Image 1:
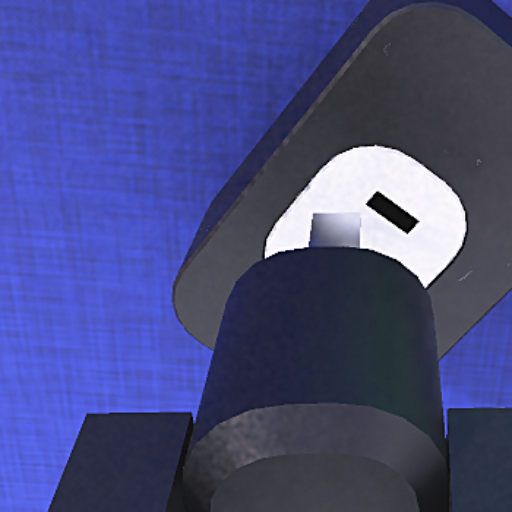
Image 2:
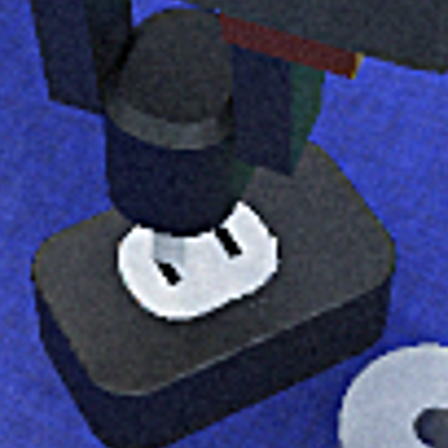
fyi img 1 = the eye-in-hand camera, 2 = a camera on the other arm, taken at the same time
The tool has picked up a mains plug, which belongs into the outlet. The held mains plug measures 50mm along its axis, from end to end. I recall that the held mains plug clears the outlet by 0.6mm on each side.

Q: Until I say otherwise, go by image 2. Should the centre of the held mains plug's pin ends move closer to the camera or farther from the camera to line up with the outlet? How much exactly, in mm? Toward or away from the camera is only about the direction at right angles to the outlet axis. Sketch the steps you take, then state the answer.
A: Image 2: leading end at (182, 234), outlet at (197, 255)
Image 1: leading end at (339, 257), outlet at (364, 243)
Let g be the gap along the axis, d the offset away from image 2's camera, and s the offset to the right in image 2
s ≈ -2.8 mm
In image 2 it looks 3.9 mm out along the axis: 0.57 g + 0.82 d + 0.01 s = 3.9
In image 1 it looks 2.1 mm out along the axis: 0.48 g - 0.76 d - 0.43 s = 2.1
Solving: g = 4.5 mm, d = 1.7 mm
Final answer: Closer, 1.7 mm

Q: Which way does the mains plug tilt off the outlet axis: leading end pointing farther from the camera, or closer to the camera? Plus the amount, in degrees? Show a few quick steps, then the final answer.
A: If it were straight, the mains plug would be seen about 35° from end-on
It's seen about 33° from end-on
Its rear end leans 35 - 33 = 2° closer to the camera, so its leading end points farther from the camera
Final answer: Farther, 2°

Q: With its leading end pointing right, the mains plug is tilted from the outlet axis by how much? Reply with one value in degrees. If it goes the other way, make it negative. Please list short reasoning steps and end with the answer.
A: Leading end at (182, 234)
30 mm back along its center line: (183, 137)
If it were straight, that would be at (180, 131)
The difference has a component of 3.5 px right
At about 5.88 px/mm, that's 3.5 / 5.88 = 0.6 mm
Its rear end leans asin(0.6 / 30) = 1° that way, so its leading end points left
Final answer: -1

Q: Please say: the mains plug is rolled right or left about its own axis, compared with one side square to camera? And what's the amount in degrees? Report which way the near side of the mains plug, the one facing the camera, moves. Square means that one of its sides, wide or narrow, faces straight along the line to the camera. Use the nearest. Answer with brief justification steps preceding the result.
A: Across its leading end, its midline runs from (166, 228) to (198, 239)
Square to the camera, that would run from (165, 233) to (199, 234)
So it's rolled about 22° left
Final answer: Left, 22°

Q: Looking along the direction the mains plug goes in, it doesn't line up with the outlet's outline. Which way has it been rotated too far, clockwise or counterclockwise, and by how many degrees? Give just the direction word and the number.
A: counterclockwise 39

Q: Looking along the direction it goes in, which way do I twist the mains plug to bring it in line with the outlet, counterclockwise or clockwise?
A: Twist it 39° clockwise.
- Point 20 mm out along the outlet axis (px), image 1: (356, 323)
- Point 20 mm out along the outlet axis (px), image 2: (197, 190)
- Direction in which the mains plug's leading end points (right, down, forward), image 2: [0.01, 0.57, 0.82]
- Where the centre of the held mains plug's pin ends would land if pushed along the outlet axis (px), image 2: (182, 248)
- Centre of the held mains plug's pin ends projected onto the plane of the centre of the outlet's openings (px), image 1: (341, 241)

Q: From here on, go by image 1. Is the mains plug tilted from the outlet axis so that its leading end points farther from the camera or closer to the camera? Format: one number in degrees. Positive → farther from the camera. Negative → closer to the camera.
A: -1

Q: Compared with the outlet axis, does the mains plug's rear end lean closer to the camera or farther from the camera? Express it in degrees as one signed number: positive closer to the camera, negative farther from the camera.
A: -1
